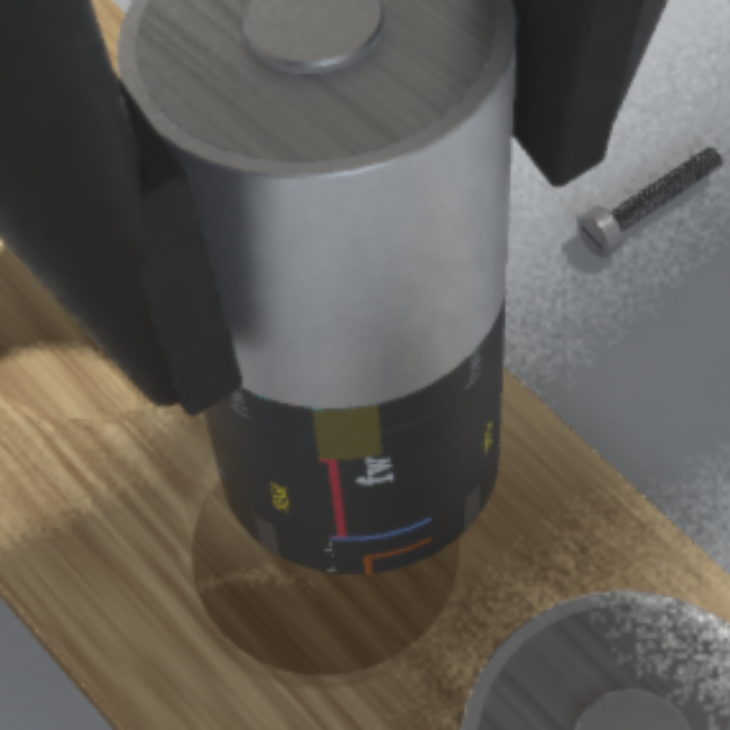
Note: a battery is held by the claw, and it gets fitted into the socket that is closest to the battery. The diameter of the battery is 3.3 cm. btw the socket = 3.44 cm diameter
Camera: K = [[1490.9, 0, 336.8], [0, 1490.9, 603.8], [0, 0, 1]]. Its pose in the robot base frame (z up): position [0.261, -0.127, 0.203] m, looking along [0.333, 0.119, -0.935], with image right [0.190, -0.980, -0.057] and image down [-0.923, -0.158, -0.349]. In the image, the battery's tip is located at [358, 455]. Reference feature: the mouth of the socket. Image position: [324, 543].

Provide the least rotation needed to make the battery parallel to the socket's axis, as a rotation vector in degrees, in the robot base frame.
[3, -8, 0]

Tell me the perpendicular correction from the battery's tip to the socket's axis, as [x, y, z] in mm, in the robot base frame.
[-5.4, 4.1, 0.0]

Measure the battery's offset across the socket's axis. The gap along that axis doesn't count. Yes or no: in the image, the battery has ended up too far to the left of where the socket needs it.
No

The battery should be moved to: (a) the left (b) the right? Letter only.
a

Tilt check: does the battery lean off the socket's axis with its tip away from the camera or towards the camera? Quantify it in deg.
towards, 9 degrees

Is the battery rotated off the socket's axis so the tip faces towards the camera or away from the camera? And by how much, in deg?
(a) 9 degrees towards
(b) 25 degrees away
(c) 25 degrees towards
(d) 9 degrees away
a

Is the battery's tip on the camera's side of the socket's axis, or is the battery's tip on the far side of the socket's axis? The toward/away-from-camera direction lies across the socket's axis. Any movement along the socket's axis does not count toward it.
far side

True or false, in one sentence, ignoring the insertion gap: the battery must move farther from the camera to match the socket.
False, it must not move farther from the camera.

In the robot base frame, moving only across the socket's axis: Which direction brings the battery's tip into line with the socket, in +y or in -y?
+y

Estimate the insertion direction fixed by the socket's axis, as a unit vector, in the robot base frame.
[0.00, 0.00, -1.00]

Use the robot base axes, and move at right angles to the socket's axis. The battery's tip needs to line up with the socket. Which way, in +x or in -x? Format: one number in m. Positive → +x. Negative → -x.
-0.0054
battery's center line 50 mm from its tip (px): [325, 130]
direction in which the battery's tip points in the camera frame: [0.07, 0.49, 0.87]

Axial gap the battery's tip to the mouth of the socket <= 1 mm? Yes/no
no
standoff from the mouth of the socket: 0.0157 m
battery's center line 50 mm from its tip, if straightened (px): [333, 198]
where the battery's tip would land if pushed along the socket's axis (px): [364, 510]
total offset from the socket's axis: 0.0068 m
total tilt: 9 degrees
